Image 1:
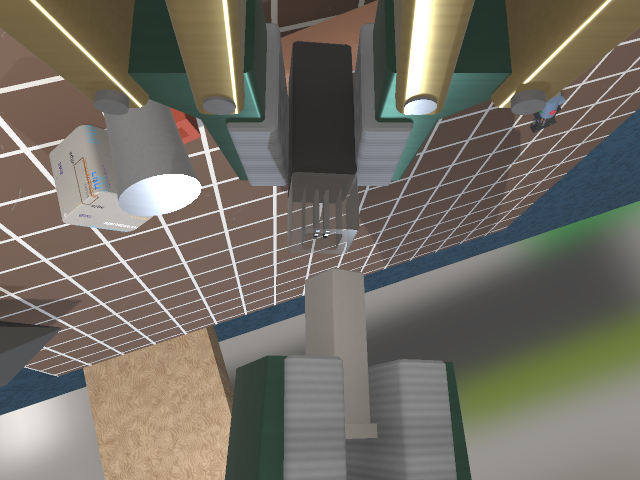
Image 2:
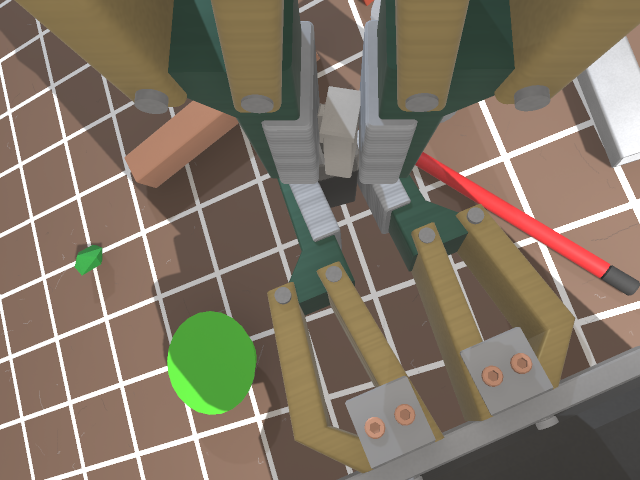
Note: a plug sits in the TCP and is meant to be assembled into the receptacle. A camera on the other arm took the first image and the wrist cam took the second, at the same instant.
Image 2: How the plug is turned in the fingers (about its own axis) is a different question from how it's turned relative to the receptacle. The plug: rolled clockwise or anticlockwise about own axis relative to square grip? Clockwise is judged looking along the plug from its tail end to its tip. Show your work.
Across its tip, its midline runs from (328, 158) to (353, 162)
Square in the fingers, that would run from (327, 160) to (353, 160)
So it's rolled about 10° clockwise
Answer: clockwise
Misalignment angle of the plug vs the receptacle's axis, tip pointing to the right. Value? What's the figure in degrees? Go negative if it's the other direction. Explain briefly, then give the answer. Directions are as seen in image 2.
Tip at (340, 160)
20 mm back along its center line: (341, 124)
If it were straight, that would be at (341, 124)
The difference has a component of 0.0 px to the left
At about 4.73 px/mm, that's 0.0 / 4.73 = 0.0 mm
Its tail end leans asin(0.0 / 20) = 0° that way
Answer: 0
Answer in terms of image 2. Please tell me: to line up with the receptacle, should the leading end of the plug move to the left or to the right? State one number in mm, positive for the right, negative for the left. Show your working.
Tip at (340, 160), receptacle at (331, 136)
Gap along the axis ≈ 10.2 mm
Pushed straight in, it lands at (340, 174)
Its miss has a component of 9.1 px to the right
Scale that way ≈ 3.67 px/mm
Offset = 9.1 / 3.67 = 2.5 mm
Answer: -2.5
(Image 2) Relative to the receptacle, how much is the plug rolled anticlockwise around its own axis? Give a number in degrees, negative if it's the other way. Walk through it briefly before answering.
Across its tip, its midline runs from (328, 158) to (353, 162)
Matched to the receptacle, that would run from (328, 163) to (353, 156)
So it's rolled about 26° clockwise
Answer: -26
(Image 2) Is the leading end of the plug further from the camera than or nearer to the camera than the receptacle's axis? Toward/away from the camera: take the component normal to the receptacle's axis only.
nearer
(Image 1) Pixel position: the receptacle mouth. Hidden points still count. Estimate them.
(321, 242)
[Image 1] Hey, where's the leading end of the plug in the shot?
(333, 276)
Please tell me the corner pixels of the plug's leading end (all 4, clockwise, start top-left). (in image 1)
(303, 279), (332, 266), (365, 272), (334, 284)
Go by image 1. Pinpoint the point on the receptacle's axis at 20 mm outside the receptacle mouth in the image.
(323, 344)
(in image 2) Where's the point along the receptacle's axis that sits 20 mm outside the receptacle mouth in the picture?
(329, 100)
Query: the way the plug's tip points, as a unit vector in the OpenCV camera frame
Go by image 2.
[0.04, 0.22, 0.97]
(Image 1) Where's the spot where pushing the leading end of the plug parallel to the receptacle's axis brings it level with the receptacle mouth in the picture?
(332, 220)
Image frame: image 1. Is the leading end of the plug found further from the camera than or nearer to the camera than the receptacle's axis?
nearer
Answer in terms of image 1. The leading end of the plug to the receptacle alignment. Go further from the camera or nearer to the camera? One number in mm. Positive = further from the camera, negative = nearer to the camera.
+11.2
